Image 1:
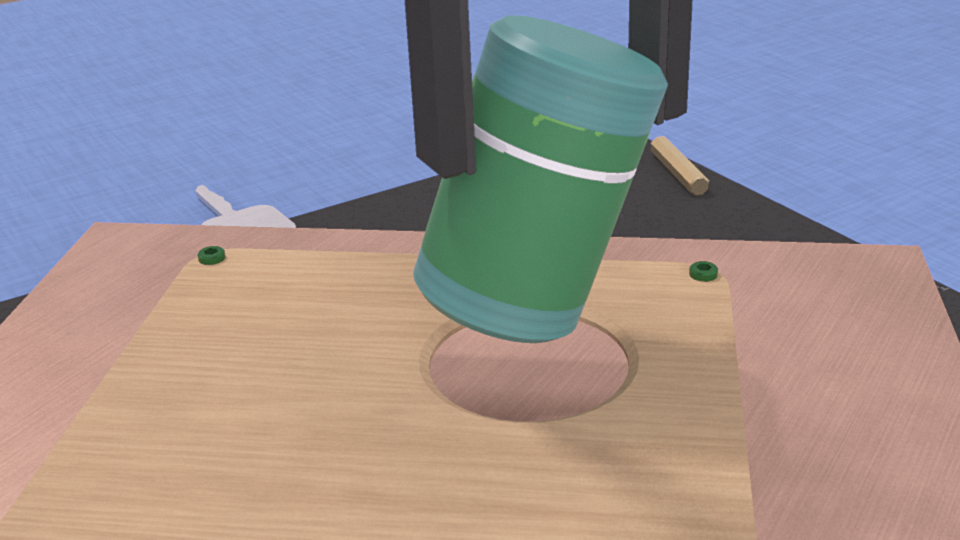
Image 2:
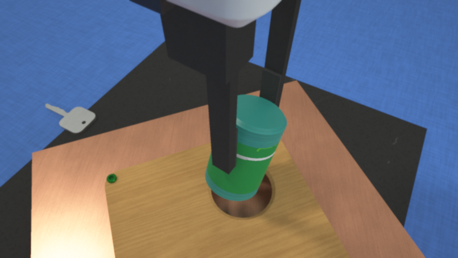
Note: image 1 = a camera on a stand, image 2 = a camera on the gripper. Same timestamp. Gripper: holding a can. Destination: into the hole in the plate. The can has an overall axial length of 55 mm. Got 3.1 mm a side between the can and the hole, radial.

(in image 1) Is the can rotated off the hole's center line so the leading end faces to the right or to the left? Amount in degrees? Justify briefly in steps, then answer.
Leading end at (492, 304)
50 mm back along its center line: (574, 68)
If it were straight, that would be at (484, 65)
The difference has a component of 90.8 px to the right
At about 5.5 px/mm, that's 90.8 / 5.5 = 16.5 mm
Its tail end leans asin(16.5 / 50) = 19° that way, so its leading end points to the left
Final answer: left, 19 deg
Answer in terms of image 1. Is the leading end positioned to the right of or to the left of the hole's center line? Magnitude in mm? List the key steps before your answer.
Leading end at (492, 304), hole at (528, 356)
Gap along the axis ≈ 11.3 mm
Pushed straight in, it lands at (494, 351)
Its miss has a component of 33.7 px to the left
Scale that way ≈ 4.89 px/mm
Offset = 33.7 / 4.89 = 6.9 mm
Final answer: left, 6.9 mm
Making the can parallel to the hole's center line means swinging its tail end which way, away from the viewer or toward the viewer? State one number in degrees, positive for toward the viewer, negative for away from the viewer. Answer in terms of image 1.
+7
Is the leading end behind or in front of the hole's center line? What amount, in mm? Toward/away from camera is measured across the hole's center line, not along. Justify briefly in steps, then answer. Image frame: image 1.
Image 1: leading end at (492, 304), hole at (528, 356)
Image 2: leading end at (231, 181), hole at (241, 187)
Let g be the gap along the axis, d the offset away from image 1's camera, and s the offset to the right in image 1
s ≈ -6.9 mm
In image 1 it looks 10.5 mm out along the axis: 0.83 g + 0.55 d + 0.01 s = 10.5
In image 2 it looks -6.9 mm across the axis (right is positive): -0.55 d + 0.83 s = -6.9
Solving: g = 11.3 mm, d = 2.1 mm
Final answer: behind, 2.1 mm
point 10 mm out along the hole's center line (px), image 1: (527, 314)
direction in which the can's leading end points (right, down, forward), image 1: [-0.30, 0.88, 0.36]
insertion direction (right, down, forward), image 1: [0.04, 0.87, 0.49]
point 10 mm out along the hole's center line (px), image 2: (242, 180)
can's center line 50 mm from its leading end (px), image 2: (254, 117)
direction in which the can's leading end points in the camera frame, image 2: [-0.24, 0.77, 0.59]
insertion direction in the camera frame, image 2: [0.00, 0.60, 0.80]
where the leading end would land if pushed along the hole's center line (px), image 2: (231, 189)
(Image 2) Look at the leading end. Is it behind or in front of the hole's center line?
in front
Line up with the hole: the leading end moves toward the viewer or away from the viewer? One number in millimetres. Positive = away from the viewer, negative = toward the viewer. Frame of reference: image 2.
+1.9
